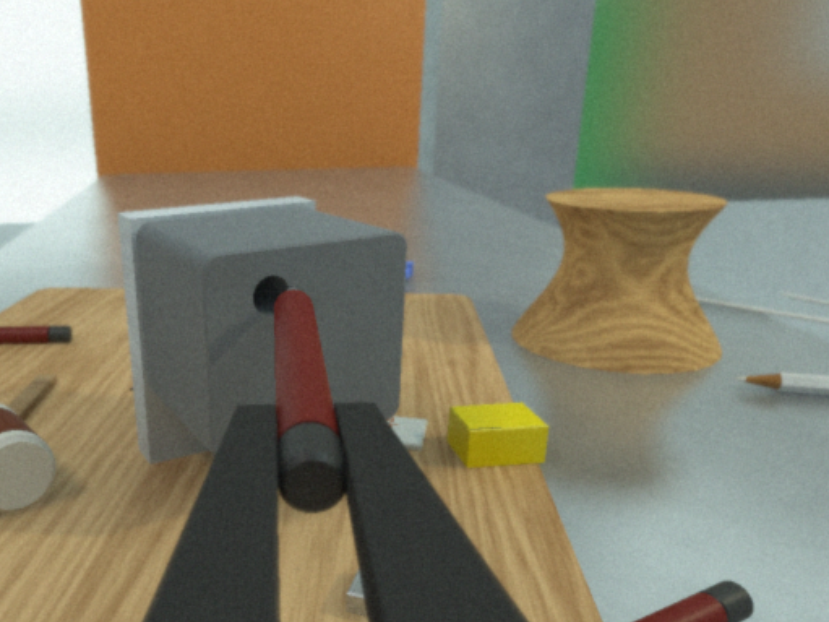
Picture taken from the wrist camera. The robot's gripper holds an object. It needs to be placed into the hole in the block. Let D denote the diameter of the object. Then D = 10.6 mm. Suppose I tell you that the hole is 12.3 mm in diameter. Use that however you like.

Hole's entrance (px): [271, 295]
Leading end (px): [291, 287]
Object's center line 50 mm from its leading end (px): [297, 339]
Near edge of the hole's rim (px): [255, 288]
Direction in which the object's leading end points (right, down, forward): [0.01, -0.35, 0.94]
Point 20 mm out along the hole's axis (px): [304, 312]
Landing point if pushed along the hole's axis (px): [289, 286]
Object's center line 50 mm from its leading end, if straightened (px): [389, 332]
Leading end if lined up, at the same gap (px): [273, 296]
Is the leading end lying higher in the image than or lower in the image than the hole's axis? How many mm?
Higher, 4.7 mm
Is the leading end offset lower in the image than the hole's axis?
No
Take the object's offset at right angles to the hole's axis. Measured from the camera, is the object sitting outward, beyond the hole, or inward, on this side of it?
Outward
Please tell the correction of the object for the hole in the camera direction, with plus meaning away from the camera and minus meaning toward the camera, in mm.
-4.2 mm
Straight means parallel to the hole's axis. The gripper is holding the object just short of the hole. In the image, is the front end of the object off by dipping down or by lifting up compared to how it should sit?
up
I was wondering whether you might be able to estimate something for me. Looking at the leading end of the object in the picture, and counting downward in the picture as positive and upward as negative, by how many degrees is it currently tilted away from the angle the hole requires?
-13°
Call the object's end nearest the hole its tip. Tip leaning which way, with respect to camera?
Away from the camera.
